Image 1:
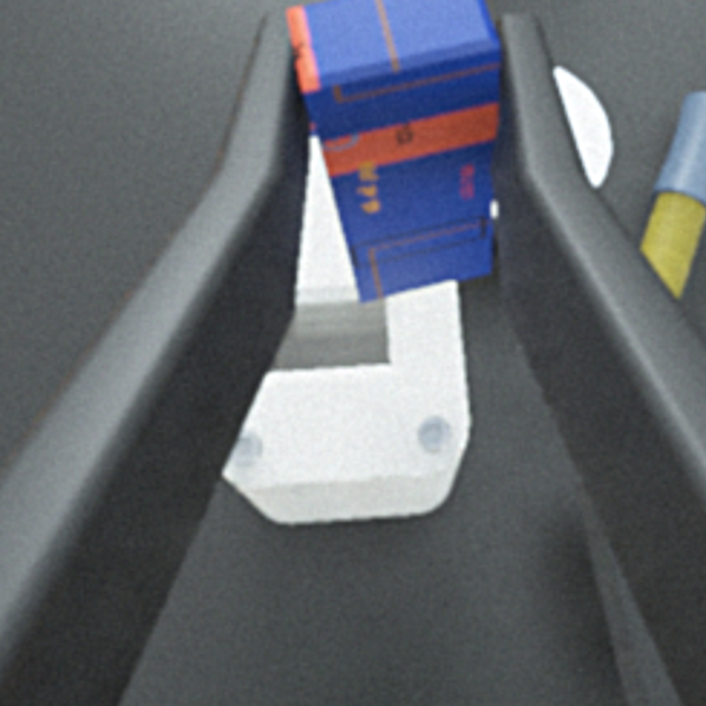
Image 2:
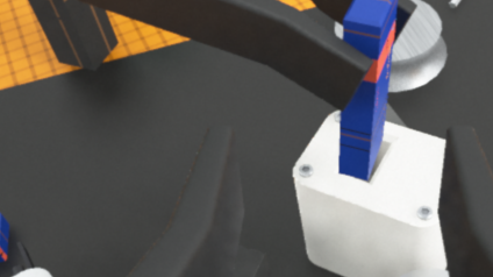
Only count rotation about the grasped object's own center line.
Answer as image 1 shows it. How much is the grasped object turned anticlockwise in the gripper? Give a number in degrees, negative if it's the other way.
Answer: 12.7
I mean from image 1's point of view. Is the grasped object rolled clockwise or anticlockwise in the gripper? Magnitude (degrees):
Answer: anticlockwise, 12.7°
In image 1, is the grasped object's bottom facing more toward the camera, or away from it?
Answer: away
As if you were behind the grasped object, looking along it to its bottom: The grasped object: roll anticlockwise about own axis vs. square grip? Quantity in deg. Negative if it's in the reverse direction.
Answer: 12.7
